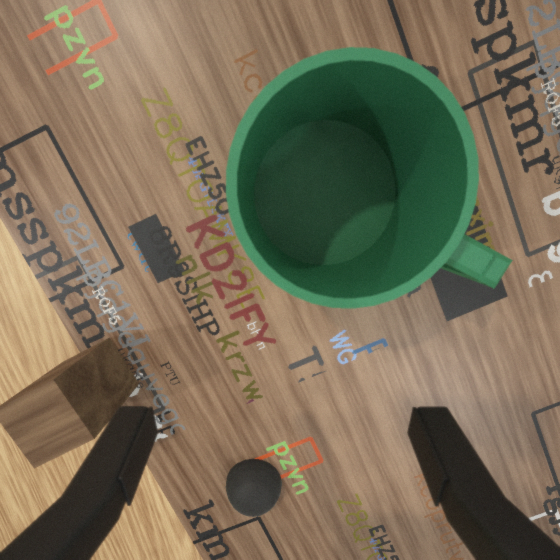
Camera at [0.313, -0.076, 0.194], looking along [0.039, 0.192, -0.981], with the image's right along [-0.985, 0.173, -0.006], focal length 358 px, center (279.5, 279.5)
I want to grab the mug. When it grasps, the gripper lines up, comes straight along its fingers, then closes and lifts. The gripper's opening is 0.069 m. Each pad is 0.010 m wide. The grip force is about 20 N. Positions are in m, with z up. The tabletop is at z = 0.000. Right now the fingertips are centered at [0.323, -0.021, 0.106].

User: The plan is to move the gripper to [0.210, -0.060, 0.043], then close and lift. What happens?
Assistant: A finger hits the mug on the way in.

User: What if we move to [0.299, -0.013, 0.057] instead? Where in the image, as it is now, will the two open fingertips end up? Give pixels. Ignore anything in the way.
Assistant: [258, 356] and [427, 356]
